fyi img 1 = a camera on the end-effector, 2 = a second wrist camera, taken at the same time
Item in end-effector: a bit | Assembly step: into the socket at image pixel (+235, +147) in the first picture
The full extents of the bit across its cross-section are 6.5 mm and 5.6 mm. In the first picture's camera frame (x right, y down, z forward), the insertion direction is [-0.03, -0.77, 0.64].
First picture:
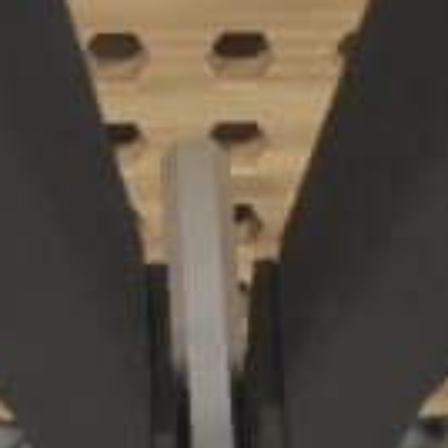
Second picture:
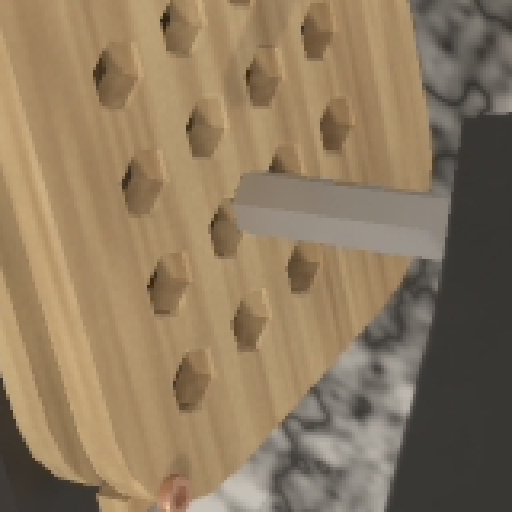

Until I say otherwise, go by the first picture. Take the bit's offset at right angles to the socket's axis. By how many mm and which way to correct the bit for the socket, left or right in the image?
3.9 mm right

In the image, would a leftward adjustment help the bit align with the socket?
No

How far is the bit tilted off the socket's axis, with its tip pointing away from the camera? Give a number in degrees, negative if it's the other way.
-2

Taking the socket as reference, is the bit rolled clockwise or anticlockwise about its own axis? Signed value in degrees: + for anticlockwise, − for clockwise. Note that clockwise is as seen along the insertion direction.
+2

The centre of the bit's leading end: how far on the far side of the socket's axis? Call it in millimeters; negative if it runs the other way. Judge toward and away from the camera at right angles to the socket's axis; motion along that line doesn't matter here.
-5.2

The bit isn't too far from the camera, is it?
No, it isn't.
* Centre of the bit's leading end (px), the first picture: [194, 157]
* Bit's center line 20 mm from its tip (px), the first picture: [204, 320]
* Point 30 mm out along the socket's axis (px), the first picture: [254, 378]
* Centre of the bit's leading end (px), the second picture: [247, 200]
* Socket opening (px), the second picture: [208, 127]
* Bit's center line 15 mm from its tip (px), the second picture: [385, 219]
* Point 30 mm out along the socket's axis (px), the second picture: [478, 168]
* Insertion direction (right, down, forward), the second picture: [-0.88, -0.12, 0.46]
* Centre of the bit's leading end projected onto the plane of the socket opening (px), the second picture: [189, 190]
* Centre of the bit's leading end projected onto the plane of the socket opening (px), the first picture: [191, 108]
